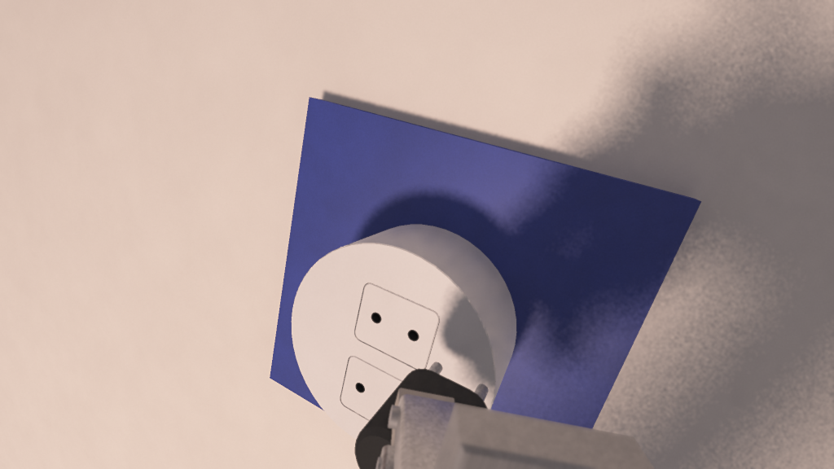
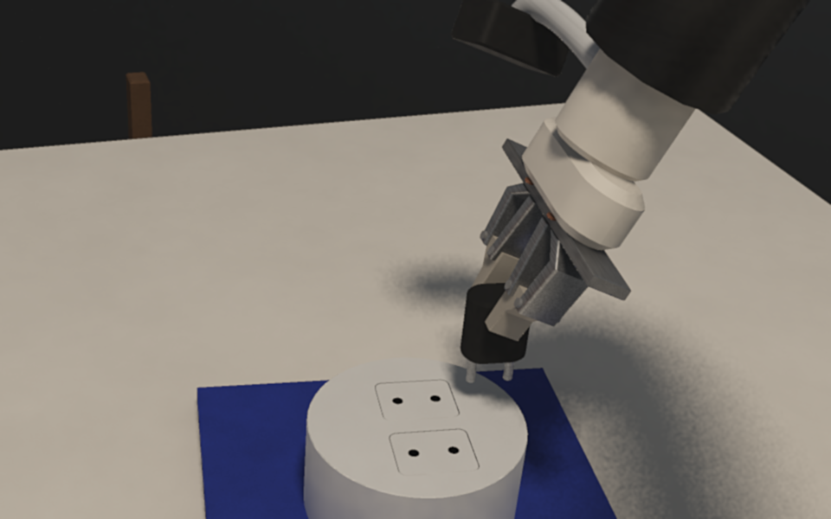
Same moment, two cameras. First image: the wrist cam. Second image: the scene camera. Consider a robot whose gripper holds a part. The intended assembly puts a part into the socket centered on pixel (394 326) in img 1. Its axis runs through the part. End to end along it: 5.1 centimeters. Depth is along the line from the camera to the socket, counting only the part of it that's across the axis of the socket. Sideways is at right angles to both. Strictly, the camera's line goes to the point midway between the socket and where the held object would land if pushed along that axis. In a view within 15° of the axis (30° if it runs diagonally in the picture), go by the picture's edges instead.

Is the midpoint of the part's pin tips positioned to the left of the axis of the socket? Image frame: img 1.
No
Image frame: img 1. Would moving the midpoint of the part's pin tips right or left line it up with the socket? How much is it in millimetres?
Left, 34 mm
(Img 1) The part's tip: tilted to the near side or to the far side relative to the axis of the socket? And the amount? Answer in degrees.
0°
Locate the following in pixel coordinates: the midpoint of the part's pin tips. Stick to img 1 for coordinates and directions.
[459, 377]
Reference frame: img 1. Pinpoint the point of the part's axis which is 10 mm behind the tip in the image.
[451, 391]
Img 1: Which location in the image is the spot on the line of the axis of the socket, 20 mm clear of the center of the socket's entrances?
[371, 347]
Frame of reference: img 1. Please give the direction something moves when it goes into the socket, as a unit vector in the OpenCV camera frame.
[0.41, -0.19, 0.89]
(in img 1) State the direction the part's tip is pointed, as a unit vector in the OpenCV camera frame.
[0.41, -0.19, 0.89]
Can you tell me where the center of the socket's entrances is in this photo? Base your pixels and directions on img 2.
[416, 399]
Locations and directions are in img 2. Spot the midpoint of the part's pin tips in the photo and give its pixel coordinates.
[488, 379]
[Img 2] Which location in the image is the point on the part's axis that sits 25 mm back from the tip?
[494, 338]
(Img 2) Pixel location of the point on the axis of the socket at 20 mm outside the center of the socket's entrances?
[420, 366]
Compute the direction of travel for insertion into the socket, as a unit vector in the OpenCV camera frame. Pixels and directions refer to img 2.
[-0.08, 0.86, 0.51]
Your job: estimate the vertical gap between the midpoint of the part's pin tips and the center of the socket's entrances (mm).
11 mm
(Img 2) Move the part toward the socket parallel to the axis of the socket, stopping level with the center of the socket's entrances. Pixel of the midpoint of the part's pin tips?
[486, 396]
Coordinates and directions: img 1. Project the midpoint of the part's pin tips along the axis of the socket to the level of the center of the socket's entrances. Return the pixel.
[467, 363]
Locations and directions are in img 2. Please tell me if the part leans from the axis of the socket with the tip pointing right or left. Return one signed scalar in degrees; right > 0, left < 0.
0
